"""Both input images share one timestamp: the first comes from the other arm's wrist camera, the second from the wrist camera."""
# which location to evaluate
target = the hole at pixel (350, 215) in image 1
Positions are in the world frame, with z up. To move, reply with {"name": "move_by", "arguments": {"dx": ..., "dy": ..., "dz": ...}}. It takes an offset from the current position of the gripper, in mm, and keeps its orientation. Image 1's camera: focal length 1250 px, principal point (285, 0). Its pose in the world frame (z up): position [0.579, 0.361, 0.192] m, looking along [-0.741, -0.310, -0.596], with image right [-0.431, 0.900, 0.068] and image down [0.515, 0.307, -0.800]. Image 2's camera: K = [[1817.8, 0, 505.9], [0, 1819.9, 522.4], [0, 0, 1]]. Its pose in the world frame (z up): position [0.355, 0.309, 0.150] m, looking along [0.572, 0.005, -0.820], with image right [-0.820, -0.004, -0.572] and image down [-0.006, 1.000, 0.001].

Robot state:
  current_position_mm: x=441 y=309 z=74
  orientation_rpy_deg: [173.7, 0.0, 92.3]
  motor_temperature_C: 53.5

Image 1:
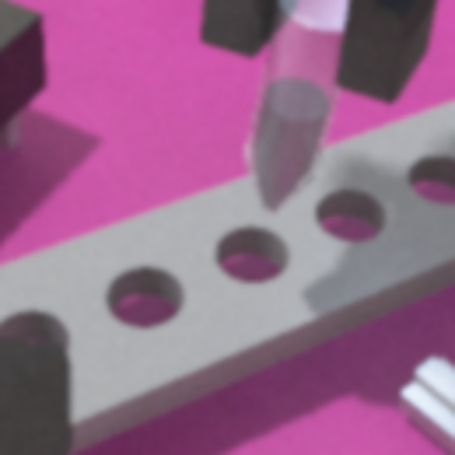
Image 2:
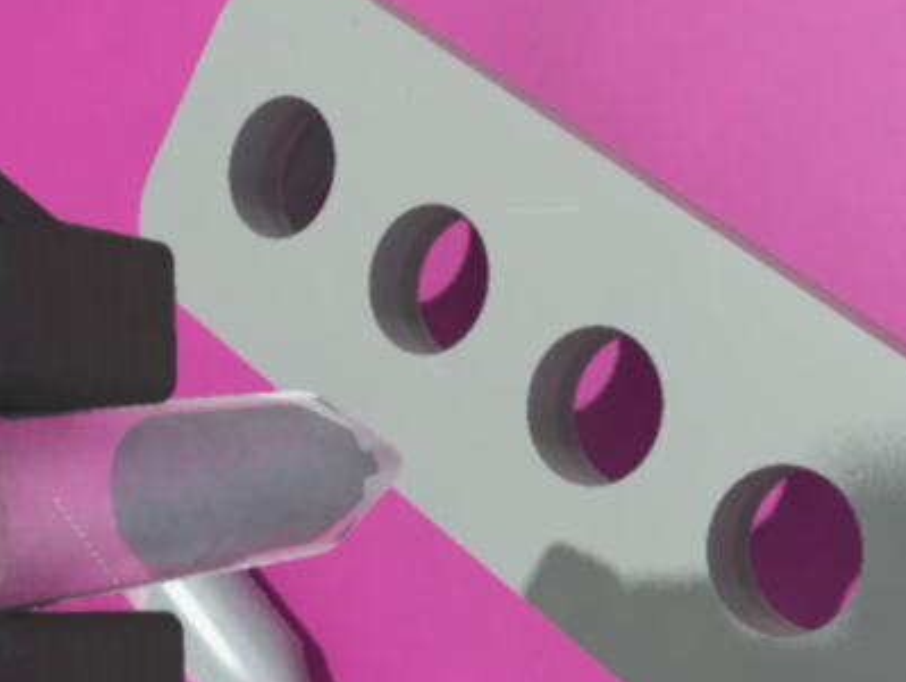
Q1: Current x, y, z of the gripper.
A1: x=441 y=309 z=74

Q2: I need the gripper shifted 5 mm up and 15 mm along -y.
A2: {"name": "move_by", "arguments": {"dx": 0, "dy": -15, "dz": 5}}
